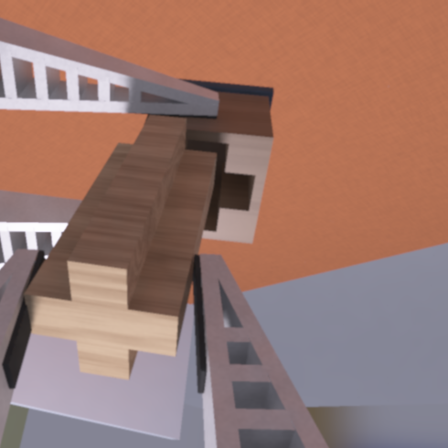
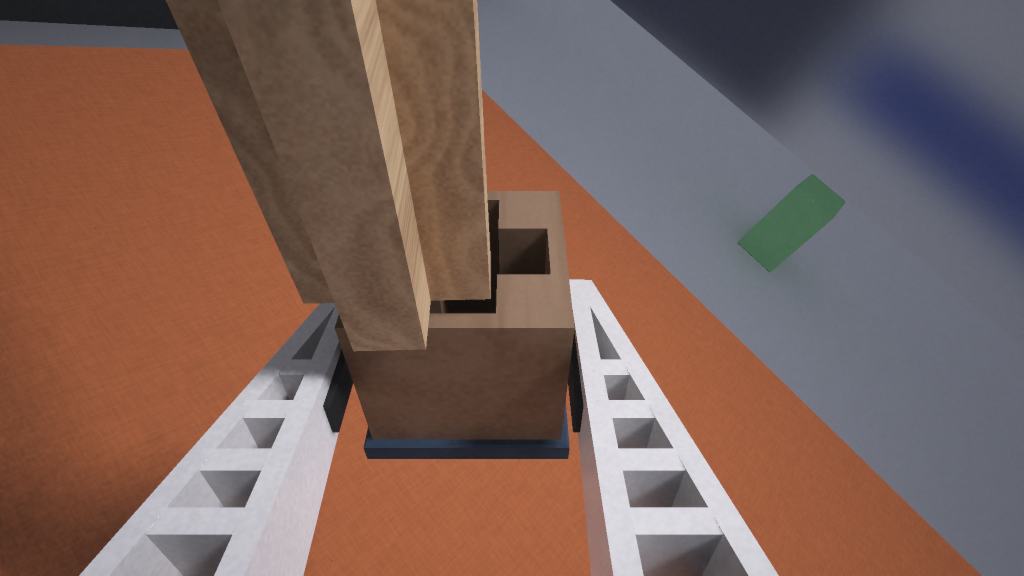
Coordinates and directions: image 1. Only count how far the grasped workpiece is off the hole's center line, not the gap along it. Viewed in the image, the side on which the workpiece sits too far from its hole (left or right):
Left
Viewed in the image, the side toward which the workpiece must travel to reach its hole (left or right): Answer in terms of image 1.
Right
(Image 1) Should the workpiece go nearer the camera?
No
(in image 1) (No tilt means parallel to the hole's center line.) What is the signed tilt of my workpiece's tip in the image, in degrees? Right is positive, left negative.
4°
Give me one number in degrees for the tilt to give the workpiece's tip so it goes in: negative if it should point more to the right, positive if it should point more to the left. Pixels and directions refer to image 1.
+4°
